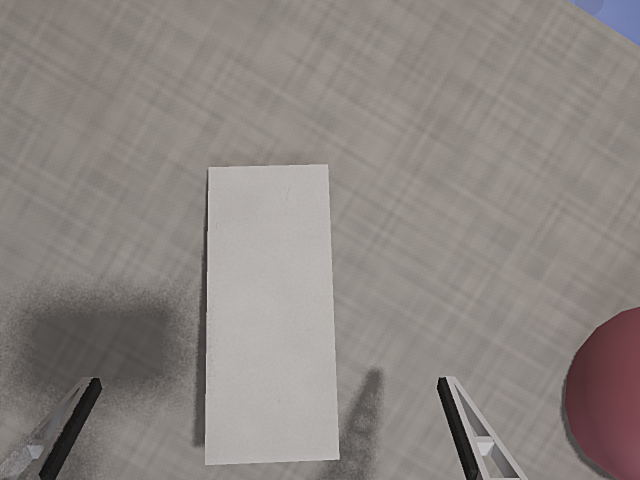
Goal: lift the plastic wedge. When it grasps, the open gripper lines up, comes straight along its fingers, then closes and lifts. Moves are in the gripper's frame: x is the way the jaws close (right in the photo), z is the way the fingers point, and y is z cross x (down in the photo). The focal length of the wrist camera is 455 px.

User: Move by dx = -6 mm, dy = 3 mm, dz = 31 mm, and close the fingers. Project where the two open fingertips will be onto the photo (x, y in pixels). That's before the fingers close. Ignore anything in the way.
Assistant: (122, 320) and (398, 321)

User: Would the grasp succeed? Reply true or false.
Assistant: true
